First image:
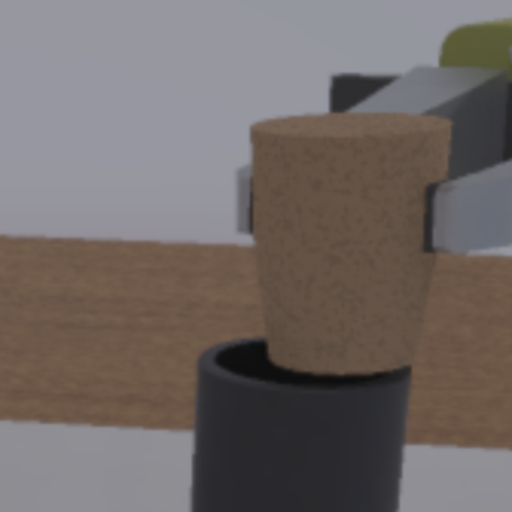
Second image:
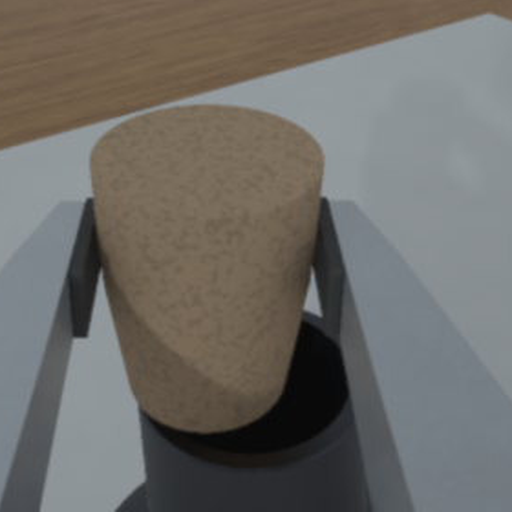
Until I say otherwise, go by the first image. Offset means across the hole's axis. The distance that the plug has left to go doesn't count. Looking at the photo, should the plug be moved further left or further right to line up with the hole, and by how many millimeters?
Further left, 6.2 mm
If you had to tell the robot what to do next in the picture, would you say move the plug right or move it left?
I'd say move it left.
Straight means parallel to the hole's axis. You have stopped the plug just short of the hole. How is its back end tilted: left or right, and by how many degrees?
Left, 2°
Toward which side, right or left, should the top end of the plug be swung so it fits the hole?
right
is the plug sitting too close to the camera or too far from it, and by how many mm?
too close to the camera, 3.0 mm
